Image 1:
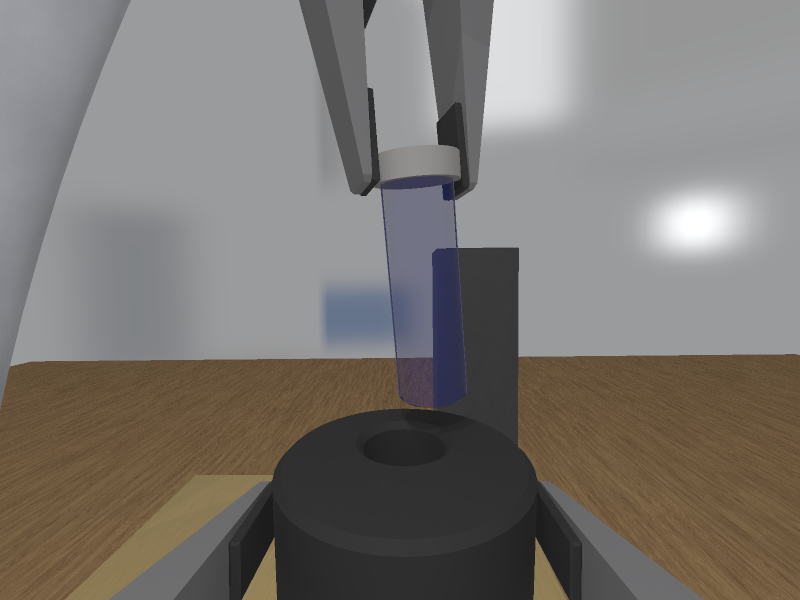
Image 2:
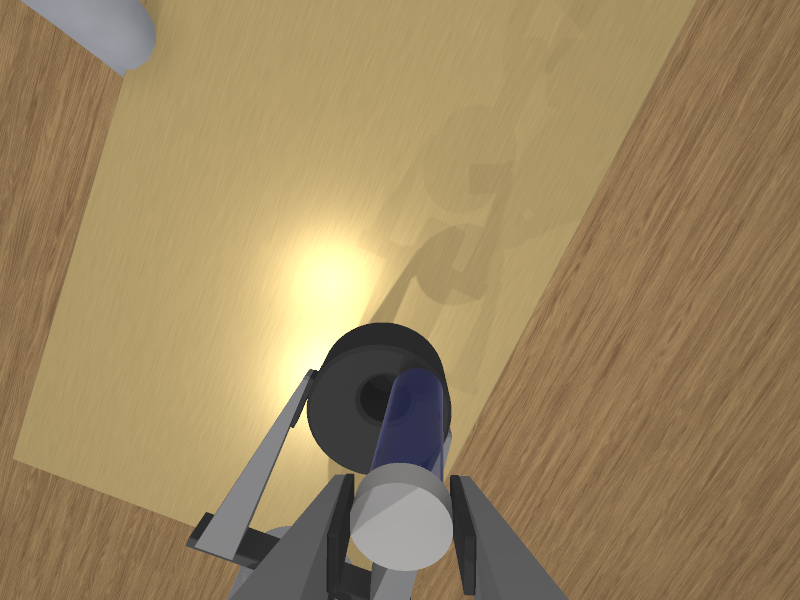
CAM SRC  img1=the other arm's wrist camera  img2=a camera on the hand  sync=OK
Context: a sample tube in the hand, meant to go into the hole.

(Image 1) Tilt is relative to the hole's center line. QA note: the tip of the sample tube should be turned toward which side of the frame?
Left
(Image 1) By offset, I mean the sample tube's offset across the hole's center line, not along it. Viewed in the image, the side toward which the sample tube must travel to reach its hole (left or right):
Left
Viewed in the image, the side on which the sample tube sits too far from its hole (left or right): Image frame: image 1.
Right
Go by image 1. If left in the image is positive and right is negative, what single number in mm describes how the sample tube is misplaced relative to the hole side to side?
-8.8 mm
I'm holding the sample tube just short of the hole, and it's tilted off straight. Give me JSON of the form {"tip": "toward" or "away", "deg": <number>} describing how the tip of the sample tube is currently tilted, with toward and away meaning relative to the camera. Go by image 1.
{"tip": "away", "deg": 2}
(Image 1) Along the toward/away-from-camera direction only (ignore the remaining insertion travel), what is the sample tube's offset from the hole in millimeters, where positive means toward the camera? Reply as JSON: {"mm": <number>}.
{"mm": -14.6}
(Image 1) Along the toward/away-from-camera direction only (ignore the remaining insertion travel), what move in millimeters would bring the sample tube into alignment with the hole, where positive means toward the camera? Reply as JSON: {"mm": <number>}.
{"mm": 14.6}
